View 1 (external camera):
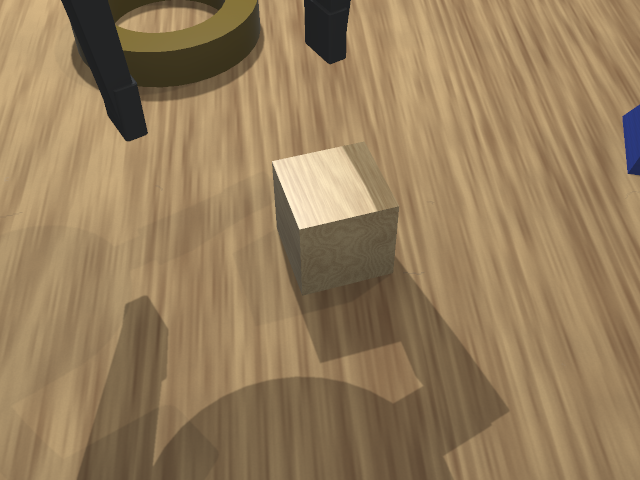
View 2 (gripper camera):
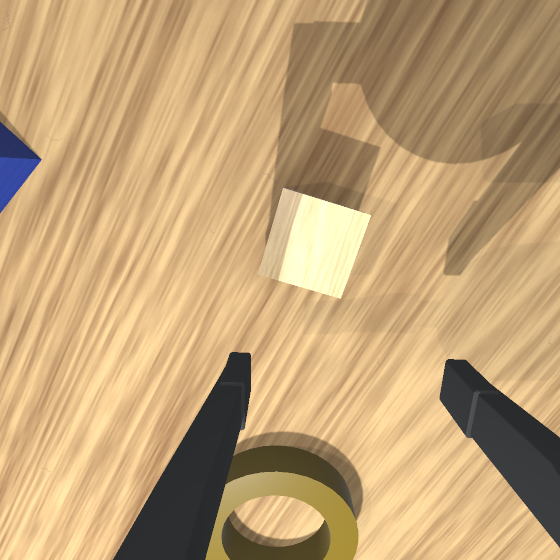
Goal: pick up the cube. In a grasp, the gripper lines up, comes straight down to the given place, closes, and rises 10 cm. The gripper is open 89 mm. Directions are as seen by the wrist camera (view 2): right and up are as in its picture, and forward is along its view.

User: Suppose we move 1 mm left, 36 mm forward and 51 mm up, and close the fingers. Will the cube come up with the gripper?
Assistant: Yes
